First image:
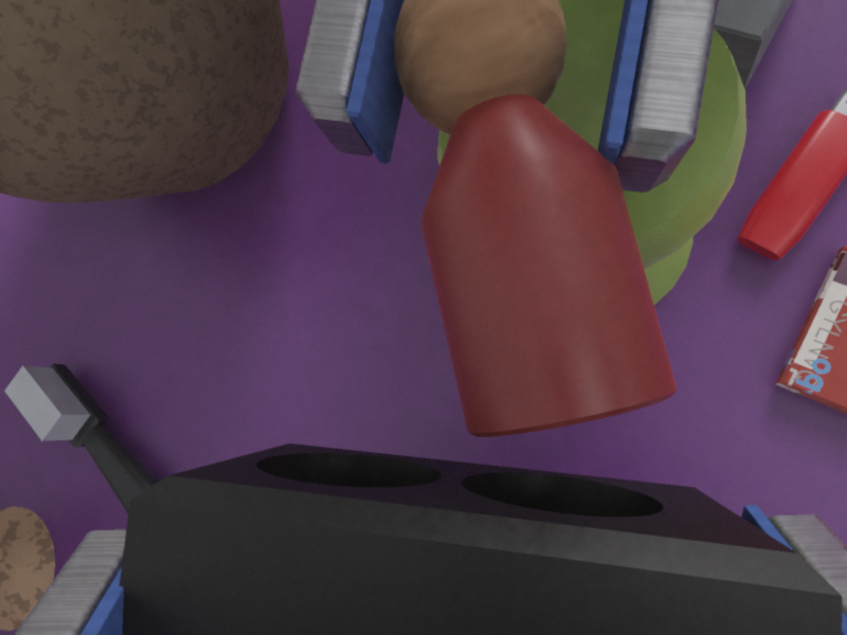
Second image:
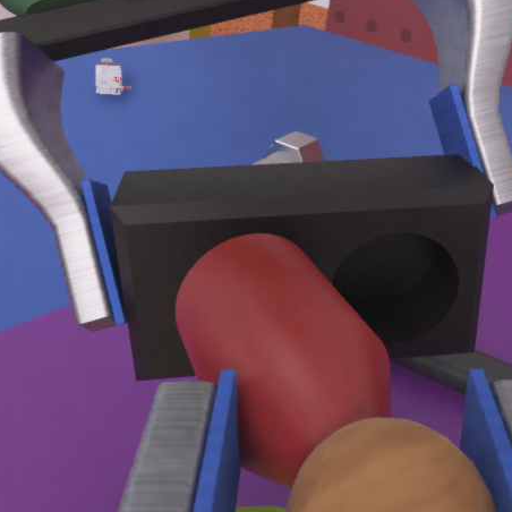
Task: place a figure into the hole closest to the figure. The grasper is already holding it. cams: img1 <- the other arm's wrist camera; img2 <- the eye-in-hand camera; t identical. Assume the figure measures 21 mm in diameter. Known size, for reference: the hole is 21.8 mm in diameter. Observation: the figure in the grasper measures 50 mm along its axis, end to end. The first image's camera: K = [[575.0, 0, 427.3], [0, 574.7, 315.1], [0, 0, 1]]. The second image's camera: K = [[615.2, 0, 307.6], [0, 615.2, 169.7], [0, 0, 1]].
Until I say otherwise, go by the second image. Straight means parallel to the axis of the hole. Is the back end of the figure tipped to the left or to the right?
right

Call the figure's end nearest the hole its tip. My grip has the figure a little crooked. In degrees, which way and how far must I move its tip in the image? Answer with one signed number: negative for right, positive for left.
-17°

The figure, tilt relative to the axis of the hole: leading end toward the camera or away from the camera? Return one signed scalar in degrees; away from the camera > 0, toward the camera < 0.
2

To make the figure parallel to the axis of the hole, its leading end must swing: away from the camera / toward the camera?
Toward

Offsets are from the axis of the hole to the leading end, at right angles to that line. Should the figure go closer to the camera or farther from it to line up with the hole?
Farther

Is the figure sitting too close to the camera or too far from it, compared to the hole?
Too close

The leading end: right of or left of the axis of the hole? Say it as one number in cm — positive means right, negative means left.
-0.03

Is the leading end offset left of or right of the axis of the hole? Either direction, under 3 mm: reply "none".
none
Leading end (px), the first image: x=569, y=414
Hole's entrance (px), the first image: x=558, y=491
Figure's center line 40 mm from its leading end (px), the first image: x=480, y=55
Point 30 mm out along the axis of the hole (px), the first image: x=573, y=229
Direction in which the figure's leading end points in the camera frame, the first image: [0.22, 0.97, -0.12]
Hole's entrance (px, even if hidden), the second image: x=249, y=301
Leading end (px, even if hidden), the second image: x=247, y=298
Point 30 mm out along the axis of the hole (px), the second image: x=255, y=448
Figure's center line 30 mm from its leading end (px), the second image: x=337, y=446
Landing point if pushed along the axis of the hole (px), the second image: x=245, y=265
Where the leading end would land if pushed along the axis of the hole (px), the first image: x=564, y=504
